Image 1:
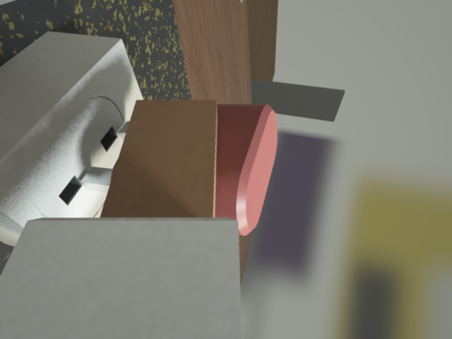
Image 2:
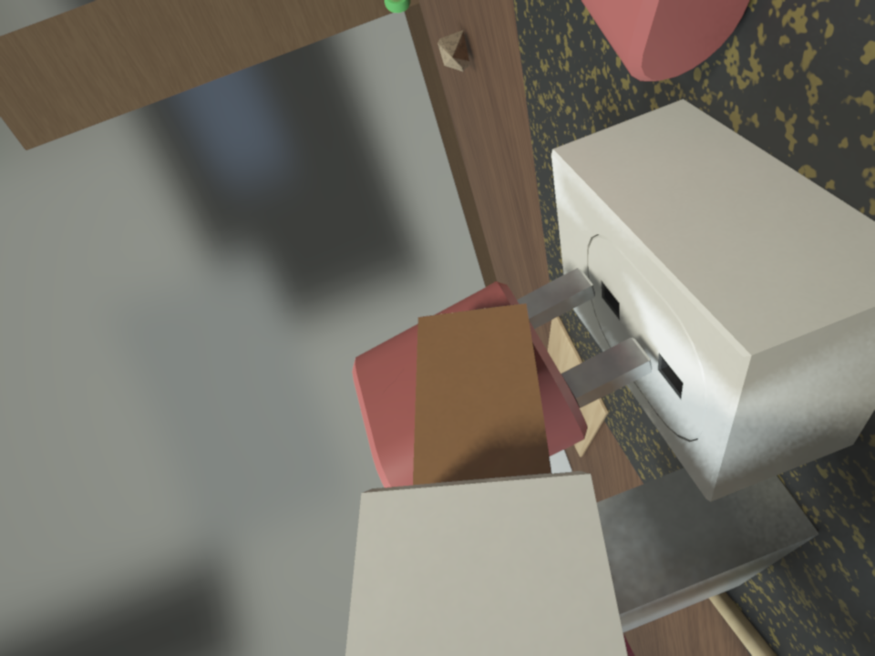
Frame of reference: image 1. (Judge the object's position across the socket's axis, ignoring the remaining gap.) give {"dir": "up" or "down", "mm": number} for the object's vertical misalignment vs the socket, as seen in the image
{"dir": "up", "mm": 4.3}
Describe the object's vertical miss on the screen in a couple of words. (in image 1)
Too far up
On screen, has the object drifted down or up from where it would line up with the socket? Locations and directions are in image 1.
Up
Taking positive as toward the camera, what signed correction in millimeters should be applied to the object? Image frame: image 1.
+4.3 mm
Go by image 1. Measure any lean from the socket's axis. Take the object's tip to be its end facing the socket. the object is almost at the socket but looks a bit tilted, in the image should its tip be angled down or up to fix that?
its tip should be angled up.
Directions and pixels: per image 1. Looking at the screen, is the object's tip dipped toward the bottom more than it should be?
Yes
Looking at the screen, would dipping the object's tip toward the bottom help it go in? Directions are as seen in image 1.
No
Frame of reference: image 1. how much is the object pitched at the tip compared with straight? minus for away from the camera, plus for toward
-8°
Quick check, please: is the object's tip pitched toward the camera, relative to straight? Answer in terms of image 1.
No
